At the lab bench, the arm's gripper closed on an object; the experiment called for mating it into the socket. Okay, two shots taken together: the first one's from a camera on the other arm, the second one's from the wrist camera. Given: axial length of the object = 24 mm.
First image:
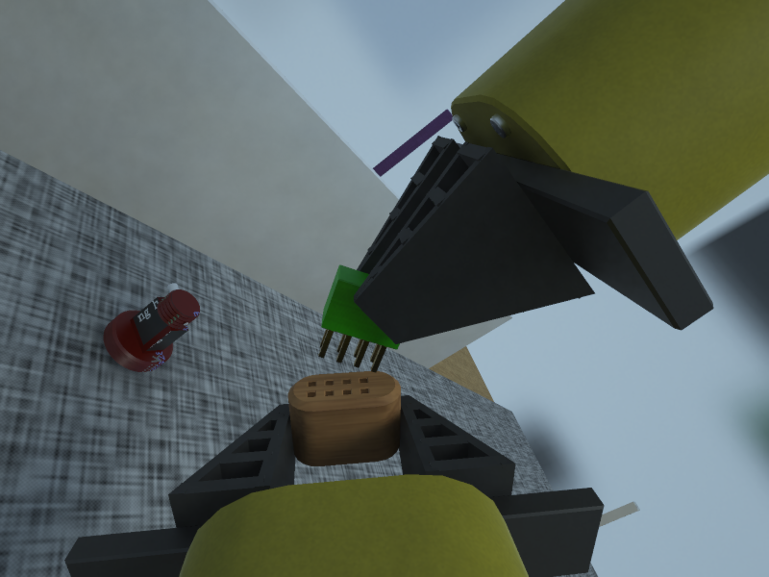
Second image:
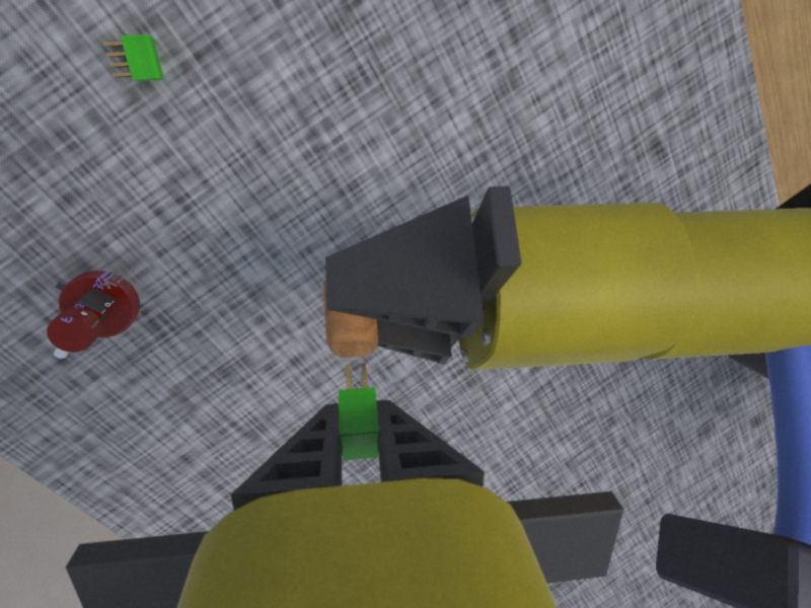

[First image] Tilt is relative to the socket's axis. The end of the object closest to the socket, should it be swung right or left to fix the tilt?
It should be swung right.
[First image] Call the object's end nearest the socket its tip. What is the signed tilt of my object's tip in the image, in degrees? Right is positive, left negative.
-21°
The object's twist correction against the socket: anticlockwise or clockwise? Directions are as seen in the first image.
The twist correction is anticlockwise.
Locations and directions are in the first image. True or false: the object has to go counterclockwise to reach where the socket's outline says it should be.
True.
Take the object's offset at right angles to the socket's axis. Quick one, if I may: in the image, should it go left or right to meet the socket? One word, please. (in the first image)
left
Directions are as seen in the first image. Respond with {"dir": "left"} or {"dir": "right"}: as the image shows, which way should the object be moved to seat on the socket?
{"dir": "left"}
